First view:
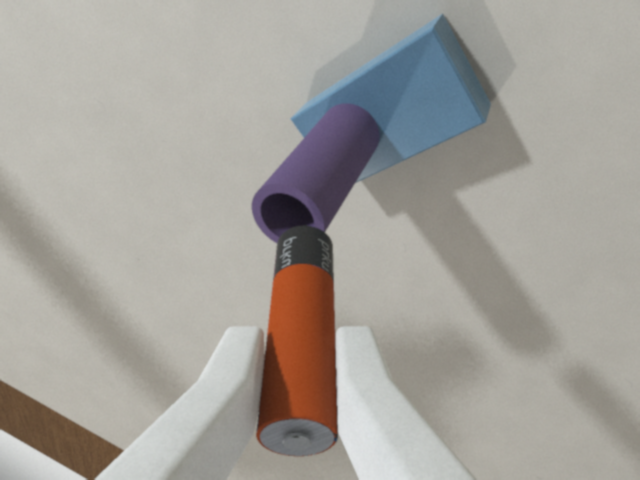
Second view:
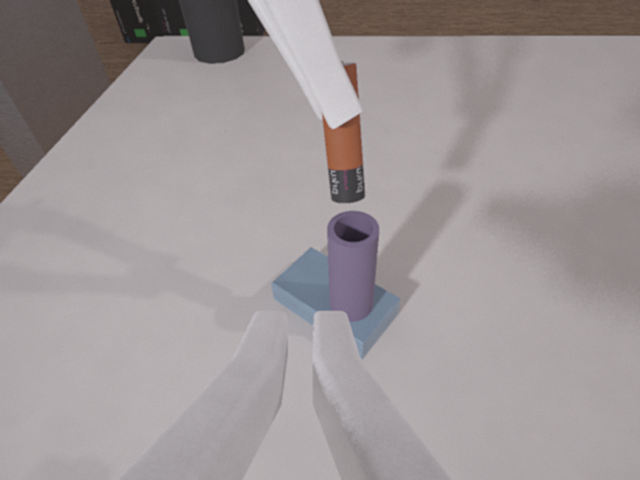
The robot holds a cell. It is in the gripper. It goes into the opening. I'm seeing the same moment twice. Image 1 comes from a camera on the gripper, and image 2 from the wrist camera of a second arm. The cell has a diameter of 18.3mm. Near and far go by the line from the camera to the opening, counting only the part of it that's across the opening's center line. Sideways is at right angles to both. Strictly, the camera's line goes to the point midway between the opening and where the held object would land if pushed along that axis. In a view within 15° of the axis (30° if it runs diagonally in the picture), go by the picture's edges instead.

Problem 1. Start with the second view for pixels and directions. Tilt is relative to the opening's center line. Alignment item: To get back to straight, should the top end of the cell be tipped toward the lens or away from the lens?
The top end should be tipped 21° toward the lens.
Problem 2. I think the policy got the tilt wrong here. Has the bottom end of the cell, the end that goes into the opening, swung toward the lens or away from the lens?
toward
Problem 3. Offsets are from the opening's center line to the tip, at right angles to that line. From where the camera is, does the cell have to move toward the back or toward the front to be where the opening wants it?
front
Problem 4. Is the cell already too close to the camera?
No
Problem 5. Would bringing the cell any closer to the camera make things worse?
No
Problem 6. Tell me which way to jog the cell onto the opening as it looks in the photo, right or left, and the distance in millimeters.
Right, 2.8 millimeters
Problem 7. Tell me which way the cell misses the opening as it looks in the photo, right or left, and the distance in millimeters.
Left, 2.8 millimeters
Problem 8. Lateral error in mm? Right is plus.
-2.8 mm
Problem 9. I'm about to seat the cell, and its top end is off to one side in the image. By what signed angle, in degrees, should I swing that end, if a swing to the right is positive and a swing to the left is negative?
5°
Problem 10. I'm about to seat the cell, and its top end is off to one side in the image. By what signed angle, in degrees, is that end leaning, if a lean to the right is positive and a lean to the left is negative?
-5°
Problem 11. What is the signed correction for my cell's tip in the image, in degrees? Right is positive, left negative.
-5°
